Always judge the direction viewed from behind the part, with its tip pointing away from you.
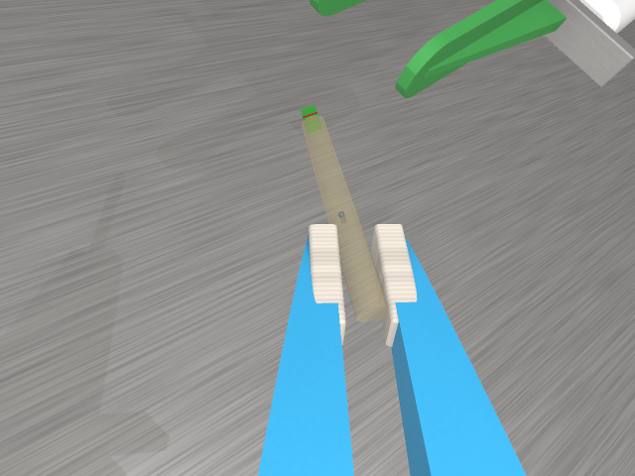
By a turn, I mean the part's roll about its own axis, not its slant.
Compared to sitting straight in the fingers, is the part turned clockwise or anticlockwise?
Anticlockwise
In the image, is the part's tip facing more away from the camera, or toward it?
Away
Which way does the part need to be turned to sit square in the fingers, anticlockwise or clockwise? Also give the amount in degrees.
Clockwise, 17 degrees
